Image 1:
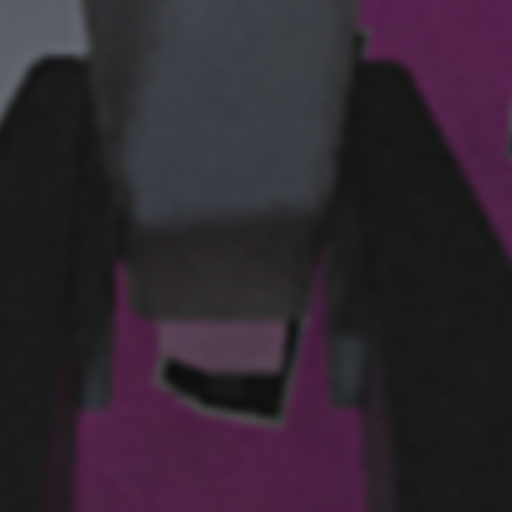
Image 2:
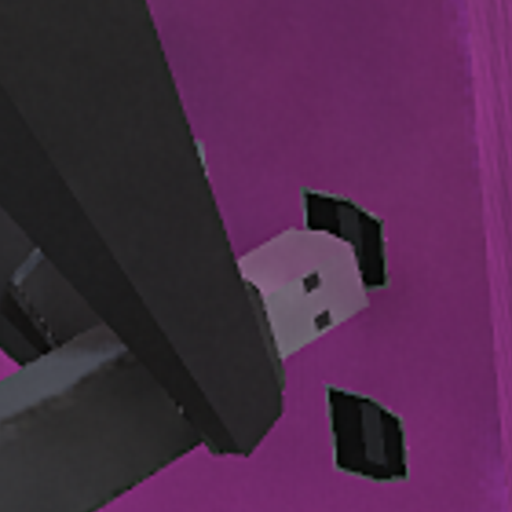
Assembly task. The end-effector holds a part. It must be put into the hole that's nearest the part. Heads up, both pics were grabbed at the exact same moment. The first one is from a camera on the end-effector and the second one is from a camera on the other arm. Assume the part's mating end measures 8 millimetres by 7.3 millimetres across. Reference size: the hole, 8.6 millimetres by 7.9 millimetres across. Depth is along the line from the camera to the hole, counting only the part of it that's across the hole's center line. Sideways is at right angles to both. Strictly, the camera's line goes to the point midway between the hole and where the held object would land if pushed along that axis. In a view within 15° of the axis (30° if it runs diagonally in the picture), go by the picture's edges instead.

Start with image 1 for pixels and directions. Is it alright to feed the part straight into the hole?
No. Swing the part's tail end 5° left and 3° away from the camera, pivoting on its tip. Turn it 13° clockwise, as seen from its tail end. Move the part 1 mm toward the camera. Then guide it straight in.
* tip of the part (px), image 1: x=221, y=311
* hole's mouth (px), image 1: x=232, y=346
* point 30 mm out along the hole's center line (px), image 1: x=168, y=125
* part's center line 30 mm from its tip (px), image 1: x=221, y=80
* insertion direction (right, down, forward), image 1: [0.03, 0.39, 0.92]
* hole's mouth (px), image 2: x=345, y=243
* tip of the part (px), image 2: x=332, y=271
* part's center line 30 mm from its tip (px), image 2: x=77, y=427
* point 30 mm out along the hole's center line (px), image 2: x=122, y=405
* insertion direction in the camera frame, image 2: [0.59, -0.47, 0.66]
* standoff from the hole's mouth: 3 mm
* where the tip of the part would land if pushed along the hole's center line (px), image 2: x=353, y=256
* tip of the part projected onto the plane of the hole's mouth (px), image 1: x=226, y=328
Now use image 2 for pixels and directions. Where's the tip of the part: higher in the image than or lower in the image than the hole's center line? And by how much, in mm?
lower, 1 mm
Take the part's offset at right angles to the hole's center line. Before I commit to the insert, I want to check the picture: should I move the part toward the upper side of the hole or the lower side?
Move it toward the upper side in the picture.
